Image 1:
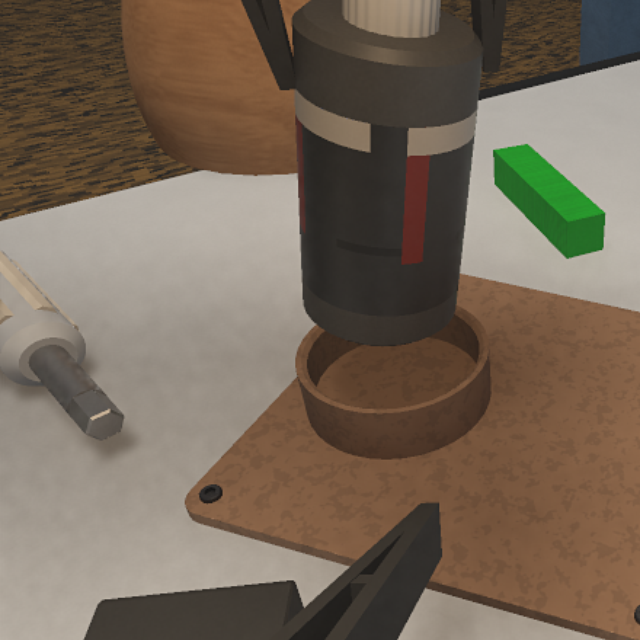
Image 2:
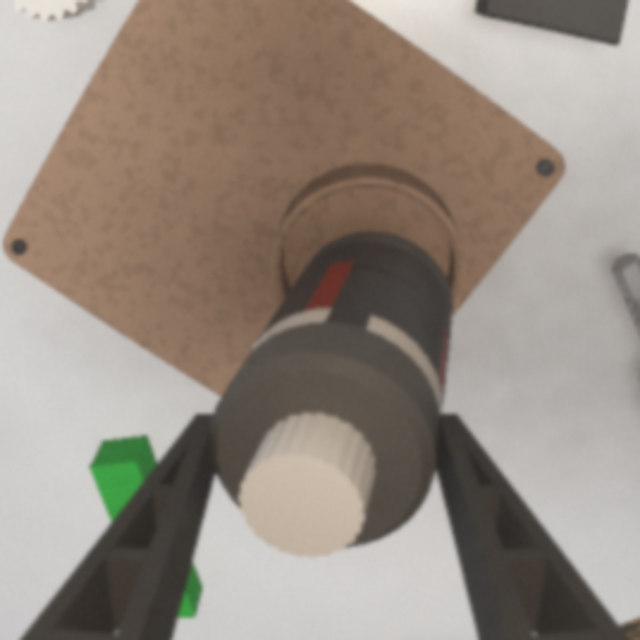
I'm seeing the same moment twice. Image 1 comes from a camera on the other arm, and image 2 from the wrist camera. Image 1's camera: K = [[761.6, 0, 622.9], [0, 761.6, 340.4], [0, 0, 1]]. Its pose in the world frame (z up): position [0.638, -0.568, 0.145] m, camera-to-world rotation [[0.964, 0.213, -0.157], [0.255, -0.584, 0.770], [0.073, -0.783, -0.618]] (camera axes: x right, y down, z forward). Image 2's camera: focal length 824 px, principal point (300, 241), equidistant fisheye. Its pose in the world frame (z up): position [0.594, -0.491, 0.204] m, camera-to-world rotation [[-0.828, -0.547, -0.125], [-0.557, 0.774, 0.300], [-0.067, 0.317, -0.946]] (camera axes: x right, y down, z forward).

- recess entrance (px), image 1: (394, 348)
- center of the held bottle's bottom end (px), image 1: (381, 305)
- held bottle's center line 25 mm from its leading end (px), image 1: (384, 217)
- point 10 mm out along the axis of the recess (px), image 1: (390, 317)
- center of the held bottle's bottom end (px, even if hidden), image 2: (374, 304)
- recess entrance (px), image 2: (367, 274)
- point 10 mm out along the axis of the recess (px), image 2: (368, 289)
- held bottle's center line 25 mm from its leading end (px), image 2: (359, 348)
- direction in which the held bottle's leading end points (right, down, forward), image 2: [0.21, -0.28, 0.94]
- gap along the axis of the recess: 12 mm
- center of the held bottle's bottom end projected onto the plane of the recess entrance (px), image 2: (374, 285)
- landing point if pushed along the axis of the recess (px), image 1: (387, 343)
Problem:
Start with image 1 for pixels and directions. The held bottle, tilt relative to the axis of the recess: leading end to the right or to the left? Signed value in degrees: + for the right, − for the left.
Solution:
-8
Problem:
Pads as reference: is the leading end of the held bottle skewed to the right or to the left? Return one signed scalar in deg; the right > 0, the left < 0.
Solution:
-10
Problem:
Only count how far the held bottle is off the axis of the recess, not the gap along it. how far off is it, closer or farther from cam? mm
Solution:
farther, 3 mm
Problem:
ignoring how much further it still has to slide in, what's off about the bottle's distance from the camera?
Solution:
it's too far
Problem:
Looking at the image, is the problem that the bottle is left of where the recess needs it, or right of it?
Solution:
It's left of it.
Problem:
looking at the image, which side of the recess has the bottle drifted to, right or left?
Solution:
left
